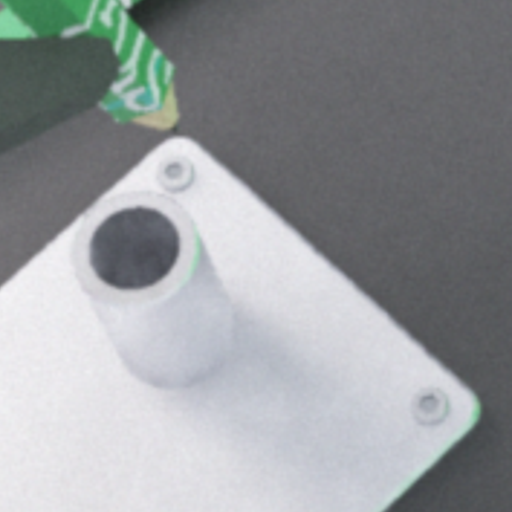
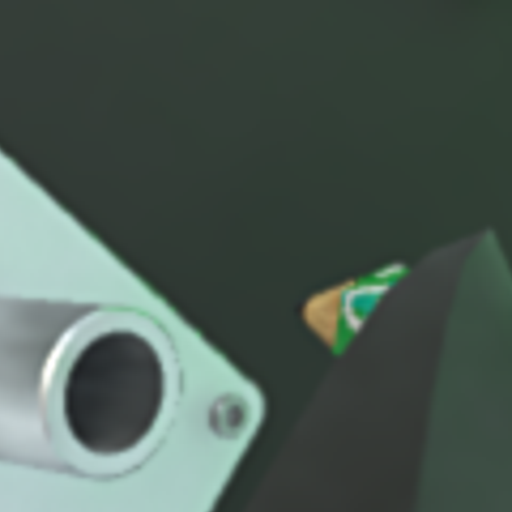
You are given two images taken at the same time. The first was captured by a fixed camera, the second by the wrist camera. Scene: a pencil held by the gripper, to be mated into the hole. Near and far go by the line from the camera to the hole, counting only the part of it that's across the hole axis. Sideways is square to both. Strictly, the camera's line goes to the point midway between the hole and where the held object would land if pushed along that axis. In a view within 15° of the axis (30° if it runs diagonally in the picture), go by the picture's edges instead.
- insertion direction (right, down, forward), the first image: [0.01, 0.41, 0.91]
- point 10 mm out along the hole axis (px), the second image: [175, 400]
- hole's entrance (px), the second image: [115, 392]
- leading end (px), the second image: [300, 308]
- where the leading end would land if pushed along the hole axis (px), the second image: [180, 299]
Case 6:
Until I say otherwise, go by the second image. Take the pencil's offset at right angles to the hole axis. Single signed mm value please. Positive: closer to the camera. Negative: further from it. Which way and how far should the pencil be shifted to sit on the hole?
6.2
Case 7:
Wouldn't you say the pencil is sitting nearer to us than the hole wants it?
No
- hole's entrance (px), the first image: [134, 248]
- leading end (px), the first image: [175, 128]
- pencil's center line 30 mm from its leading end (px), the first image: [84, 30]
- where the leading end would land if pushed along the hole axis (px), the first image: [204, 192]
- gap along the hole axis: 19.2 mm
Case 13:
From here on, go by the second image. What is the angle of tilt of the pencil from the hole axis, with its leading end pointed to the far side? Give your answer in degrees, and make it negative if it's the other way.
8
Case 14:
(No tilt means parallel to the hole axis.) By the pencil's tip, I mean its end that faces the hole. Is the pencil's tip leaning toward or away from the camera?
It's leaning away from the camera.
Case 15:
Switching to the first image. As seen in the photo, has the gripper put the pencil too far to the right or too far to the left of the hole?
It has put it too far to the right.
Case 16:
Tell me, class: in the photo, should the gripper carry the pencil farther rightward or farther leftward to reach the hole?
It should carry it farther leftward.
